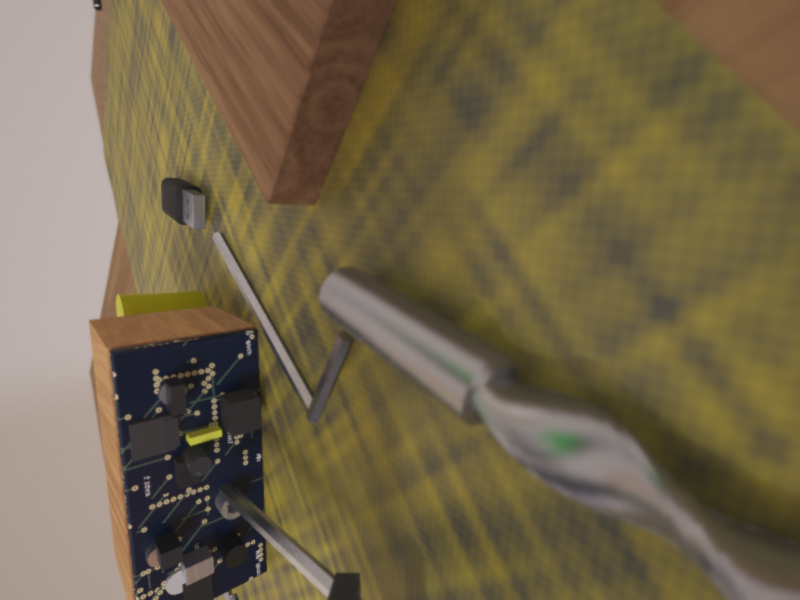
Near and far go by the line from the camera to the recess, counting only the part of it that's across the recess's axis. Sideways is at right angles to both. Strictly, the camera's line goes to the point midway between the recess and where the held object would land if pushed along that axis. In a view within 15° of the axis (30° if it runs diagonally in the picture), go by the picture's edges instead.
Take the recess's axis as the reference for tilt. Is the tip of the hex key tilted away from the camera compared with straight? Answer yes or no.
yes

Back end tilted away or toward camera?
toward

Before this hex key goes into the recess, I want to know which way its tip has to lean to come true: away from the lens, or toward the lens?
Toward the lens

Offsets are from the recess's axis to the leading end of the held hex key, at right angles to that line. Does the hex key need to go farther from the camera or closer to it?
Farther from the camera, by 10.2 mm.

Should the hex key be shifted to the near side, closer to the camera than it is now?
No

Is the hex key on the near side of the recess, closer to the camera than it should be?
Yes

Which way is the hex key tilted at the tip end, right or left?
Left
